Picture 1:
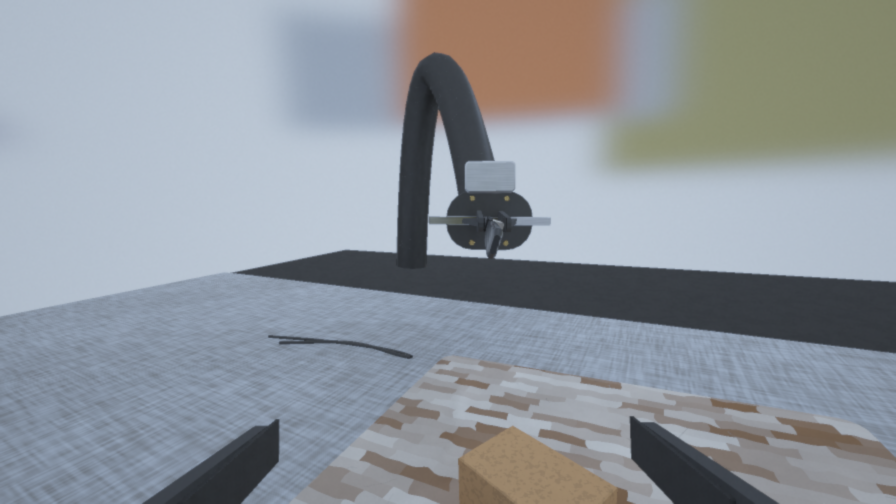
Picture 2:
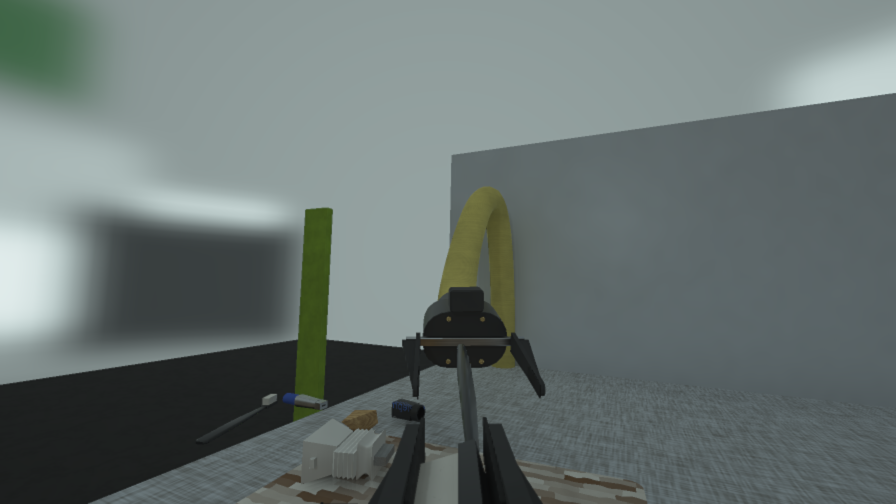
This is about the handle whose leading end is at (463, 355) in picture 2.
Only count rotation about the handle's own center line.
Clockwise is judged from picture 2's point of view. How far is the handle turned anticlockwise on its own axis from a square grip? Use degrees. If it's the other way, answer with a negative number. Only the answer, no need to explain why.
16
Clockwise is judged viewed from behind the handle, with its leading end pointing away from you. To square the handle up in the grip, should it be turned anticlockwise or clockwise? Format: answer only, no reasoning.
clockwise
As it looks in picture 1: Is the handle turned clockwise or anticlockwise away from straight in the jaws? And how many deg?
clockwise, 16 degrees
